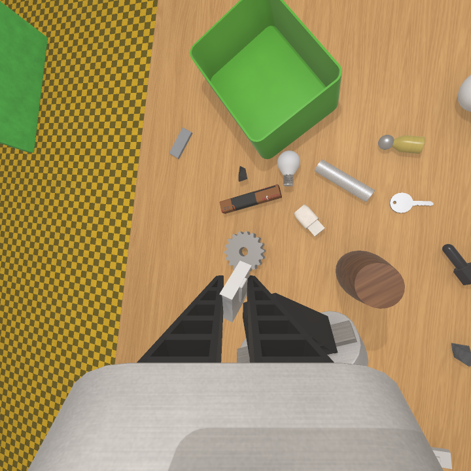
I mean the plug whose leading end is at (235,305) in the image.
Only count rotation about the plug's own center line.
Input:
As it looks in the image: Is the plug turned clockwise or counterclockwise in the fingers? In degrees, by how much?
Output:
Clockwise, 27°
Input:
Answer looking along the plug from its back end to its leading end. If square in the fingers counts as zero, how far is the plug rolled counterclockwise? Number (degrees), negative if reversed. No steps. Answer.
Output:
-27
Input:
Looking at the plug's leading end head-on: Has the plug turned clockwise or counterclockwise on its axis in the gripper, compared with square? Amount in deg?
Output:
Counterclockwise, 27°
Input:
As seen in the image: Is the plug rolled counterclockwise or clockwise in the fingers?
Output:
Clockwise
